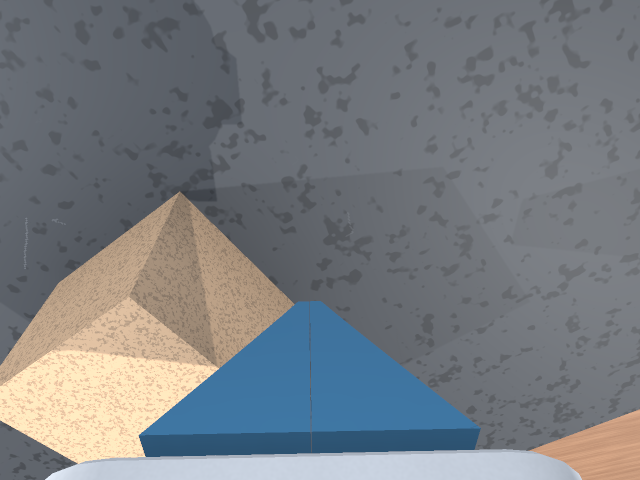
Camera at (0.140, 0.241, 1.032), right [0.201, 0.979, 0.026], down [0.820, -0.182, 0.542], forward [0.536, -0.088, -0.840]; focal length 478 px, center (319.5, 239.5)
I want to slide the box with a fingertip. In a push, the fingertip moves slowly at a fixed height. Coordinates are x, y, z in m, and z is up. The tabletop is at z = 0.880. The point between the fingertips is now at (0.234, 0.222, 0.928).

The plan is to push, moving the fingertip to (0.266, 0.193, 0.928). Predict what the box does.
It slides, and turns clockwise by about 30° (seen from above).

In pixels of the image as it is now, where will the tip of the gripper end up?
(245, 407)

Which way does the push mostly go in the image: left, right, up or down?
down

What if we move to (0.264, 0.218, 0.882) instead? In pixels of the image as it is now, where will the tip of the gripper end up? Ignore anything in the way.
(314, 300)

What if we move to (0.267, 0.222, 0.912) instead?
(329, 359)

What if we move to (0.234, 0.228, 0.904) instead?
(326, 270)

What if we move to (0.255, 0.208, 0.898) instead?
(283, 315)

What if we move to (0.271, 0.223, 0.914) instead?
(335, 371)

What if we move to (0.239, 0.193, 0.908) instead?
(229, 306)
